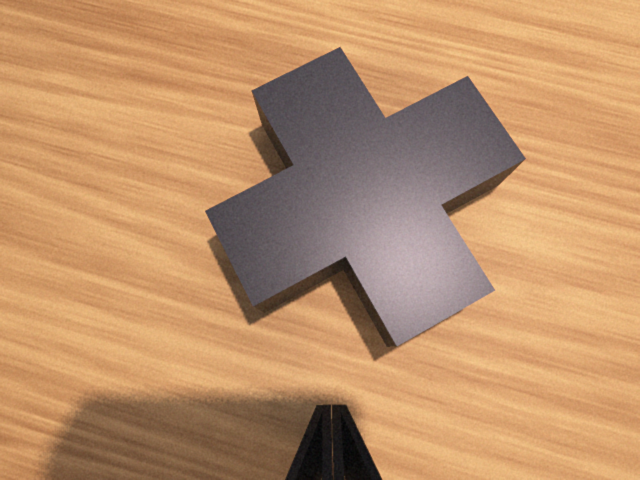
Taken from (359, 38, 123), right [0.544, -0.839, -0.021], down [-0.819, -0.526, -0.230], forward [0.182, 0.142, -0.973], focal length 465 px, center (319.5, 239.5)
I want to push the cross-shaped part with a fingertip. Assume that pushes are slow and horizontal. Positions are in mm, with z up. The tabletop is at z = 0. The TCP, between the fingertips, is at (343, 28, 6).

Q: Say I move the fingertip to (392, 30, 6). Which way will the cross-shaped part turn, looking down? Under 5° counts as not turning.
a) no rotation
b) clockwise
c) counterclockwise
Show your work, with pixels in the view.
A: The push goes from (332, 432) to (428, 253).
In the view, it goes mostly up.
The center of mass is at (363, 197).
The push's line passes right of the center of mass.
Pushing up, right of the center of mass, turns it counterclockwise.
Answer: c

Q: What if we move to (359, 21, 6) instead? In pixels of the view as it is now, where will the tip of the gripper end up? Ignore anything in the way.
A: (391, 388)
